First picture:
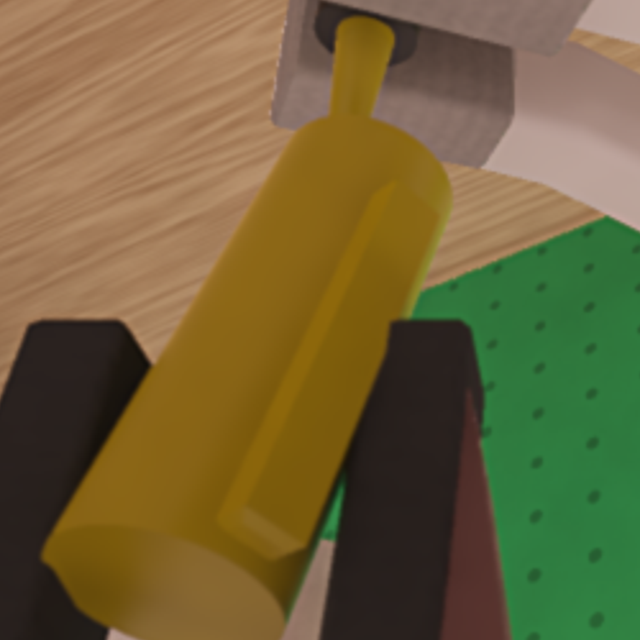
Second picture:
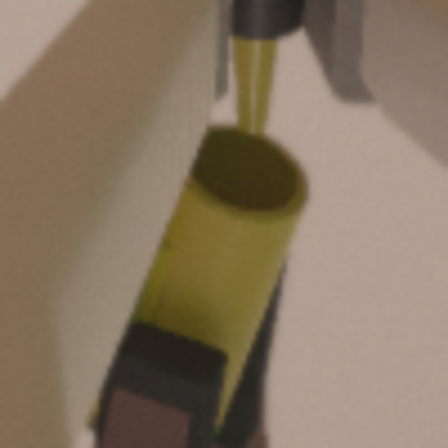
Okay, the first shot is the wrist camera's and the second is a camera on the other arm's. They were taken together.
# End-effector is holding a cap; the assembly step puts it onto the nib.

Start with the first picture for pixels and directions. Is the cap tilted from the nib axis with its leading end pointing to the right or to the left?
Right

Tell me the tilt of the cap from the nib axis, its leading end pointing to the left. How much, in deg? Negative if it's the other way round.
-11

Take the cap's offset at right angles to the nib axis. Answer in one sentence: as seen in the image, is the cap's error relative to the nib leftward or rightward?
Its error is rightward.

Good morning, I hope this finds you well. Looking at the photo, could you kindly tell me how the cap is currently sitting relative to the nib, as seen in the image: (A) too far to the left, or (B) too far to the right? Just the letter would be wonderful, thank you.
B

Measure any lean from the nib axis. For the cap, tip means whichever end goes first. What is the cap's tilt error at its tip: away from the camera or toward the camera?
The tip is off by 14° away from the camera.

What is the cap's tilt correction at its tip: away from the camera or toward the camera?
The tip needs 14° toward the camera.

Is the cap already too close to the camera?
Yes

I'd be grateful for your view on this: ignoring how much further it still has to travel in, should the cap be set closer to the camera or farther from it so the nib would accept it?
farther
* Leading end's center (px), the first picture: (369, 181)
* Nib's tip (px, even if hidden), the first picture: (343, 145)
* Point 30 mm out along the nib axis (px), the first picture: (259, 554)
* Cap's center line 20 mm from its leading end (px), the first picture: (262, 397)
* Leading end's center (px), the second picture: (242, 169)
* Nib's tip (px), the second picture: (251, 126)
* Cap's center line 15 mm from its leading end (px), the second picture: (200, 285)
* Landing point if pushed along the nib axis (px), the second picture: (243, 138)
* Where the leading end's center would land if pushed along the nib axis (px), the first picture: (375, 145)

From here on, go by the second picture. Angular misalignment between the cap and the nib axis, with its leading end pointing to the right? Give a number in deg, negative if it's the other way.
+14
